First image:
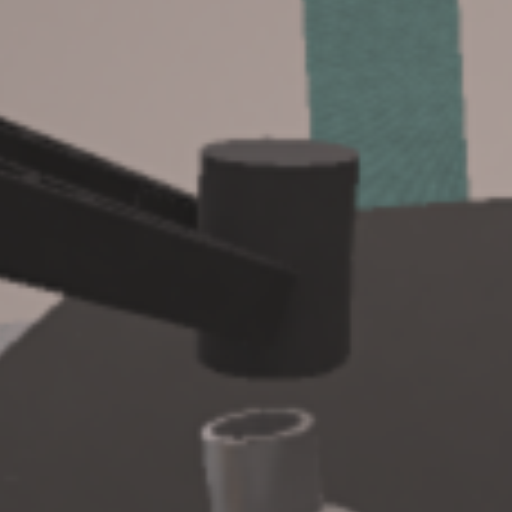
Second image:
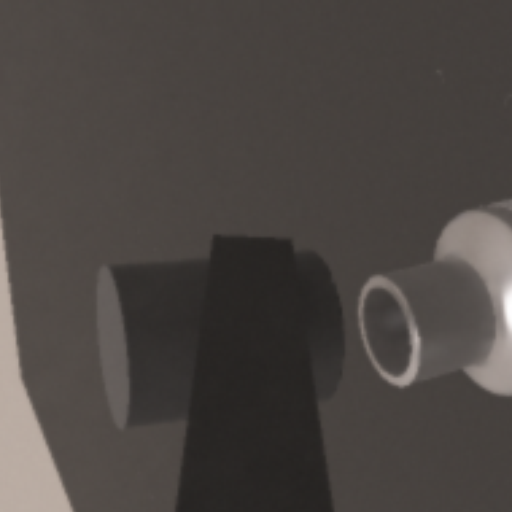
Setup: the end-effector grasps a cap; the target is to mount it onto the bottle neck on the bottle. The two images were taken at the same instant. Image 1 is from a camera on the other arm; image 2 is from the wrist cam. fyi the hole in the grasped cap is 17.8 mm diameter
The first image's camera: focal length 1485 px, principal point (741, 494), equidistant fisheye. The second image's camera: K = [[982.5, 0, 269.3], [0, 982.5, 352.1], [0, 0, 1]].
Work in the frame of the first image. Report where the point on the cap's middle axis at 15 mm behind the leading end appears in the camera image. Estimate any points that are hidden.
(275, 253)
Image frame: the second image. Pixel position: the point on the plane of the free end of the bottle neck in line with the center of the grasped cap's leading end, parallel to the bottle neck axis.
(376, 310)
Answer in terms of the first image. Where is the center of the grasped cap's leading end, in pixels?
(271, 356)
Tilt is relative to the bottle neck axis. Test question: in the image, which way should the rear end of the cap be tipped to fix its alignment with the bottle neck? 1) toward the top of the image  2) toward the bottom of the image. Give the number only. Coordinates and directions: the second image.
2
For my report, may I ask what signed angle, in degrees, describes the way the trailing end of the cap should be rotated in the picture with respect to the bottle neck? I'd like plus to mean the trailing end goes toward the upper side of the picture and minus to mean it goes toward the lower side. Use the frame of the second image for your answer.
-8°
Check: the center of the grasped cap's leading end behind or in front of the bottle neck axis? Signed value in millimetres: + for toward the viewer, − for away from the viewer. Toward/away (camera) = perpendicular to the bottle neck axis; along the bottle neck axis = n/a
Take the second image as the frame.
-1.3
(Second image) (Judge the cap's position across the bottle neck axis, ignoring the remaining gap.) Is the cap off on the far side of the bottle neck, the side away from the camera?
Yes
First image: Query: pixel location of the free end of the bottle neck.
(256, 424)
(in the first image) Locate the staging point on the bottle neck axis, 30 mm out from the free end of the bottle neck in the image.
(234, 220)
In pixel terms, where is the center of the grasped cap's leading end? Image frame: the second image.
(314, 326)
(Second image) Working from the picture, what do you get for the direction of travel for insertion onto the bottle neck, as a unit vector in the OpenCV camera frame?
[0.90, -0.24, 0.36]
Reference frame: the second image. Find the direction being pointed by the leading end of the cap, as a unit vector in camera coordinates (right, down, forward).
[0.94, -0.11, 0.31]
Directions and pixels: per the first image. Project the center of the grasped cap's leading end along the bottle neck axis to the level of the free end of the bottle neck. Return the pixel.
(279, 425)
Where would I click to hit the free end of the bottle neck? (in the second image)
(386, 332)
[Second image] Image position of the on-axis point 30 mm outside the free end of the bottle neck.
(197, 384)
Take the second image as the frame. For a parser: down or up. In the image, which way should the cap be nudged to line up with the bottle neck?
down
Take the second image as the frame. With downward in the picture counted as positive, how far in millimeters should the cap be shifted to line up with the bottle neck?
+3.5 mm
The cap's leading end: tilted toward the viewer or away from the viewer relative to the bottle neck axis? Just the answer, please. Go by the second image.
toward
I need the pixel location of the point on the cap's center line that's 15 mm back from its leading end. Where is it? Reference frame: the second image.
(215, 336)
